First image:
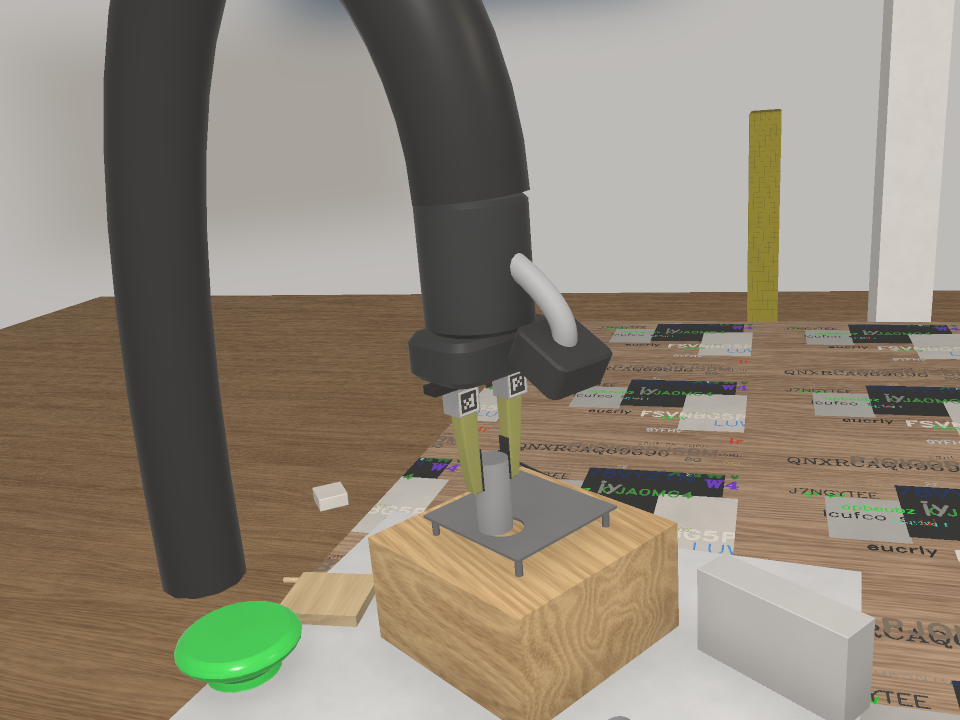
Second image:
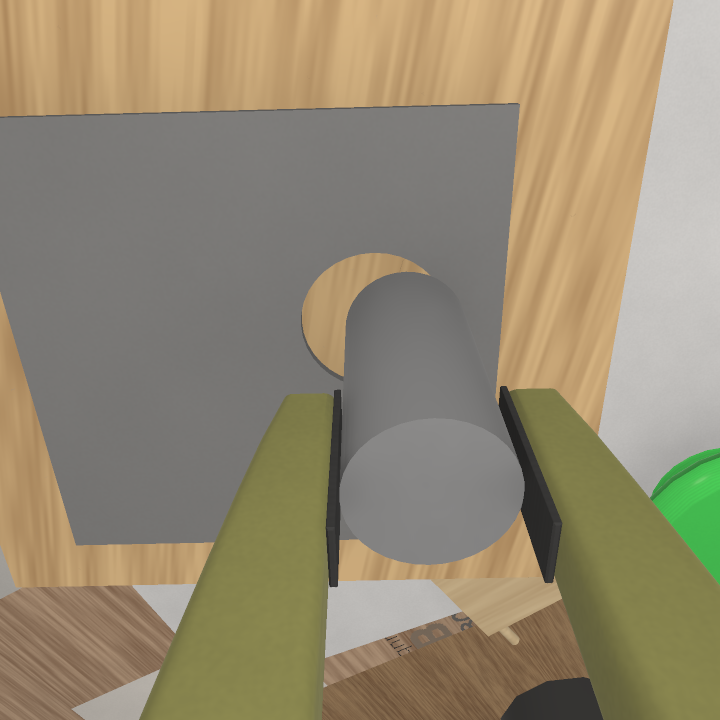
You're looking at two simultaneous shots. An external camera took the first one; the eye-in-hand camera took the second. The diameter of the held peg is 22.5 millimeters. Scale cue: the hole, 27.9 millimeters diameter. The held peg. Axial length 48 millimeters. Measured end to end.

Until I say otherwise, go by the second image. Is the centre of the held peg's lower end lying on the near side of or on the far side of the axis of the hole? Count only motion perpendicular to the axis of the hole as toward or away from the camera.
far side
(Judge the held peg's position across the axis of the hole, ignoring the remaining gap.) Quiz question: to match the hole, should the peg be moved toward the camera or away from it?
Toward it
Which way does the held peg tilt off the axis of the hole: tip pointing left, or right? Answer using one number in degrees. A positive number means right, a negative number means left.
0
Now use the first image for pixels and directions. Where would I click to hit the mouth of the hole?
(502, 526)
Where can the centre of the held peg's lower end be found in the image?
(495, 527)
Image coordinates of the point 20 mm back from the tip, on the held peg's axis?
(493, 498)
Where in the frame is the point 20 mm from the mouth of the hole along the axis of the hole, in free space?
(500, 498)
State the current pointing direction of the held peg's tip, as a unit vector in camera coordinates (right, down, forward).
[0.08, 0.95, 0.29]
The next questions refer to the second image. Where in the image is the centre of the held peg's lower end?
(405, 328)
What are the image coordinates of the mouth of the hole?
(374, 323)
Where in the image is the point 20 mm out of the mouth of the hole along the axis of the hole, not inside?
(377, 374)
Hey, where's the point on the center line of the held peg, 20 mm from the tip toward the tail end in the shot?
(413, 381)
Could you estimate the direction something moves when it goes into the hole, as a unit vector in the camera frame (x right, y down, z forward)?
[0.00, -0.46, 0.89]
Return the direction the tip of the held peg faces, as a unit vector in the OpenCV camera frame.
[0.00, -0.46, 0.89]
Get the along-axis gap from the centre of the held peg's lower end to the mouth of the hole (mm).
1.6
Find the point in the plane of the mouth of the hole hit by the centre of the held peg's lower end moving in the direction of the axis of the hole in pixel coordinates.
(404, 325)
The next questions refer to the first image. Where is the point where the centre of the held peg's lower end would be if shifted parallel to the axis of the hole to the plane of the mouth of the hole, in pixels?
(496, 529)
